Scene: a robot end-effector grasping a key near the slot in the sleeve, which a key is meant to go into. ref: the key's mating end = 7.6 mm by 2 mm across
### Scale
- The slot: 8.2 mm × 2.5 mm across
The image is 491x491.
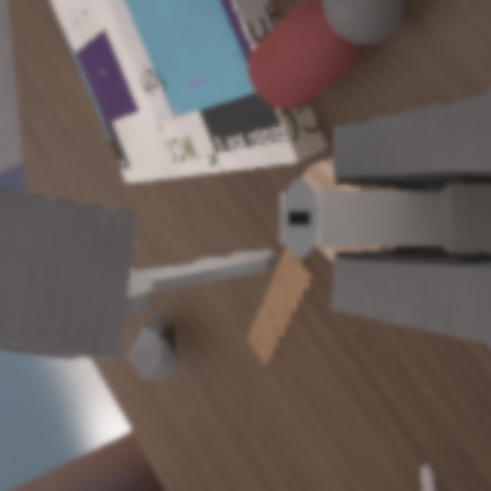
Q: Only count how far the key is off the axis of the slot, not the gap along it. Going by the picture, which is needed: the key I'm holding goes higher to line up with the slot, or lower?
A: higher
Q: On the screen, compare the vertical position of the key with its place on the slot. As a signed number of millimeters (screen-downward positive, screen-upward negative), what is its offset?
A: +6.6 mm
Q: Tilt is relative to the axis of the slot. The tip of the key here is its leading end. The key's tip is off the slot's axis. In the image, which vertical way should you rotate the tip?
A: Down
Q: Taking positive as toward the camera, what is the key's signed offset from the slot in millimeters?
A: -3.3 mm
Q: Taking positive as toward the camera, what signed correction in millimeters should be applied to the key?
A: +3.3 mm
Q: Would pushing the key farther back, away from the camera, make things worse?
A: Yes
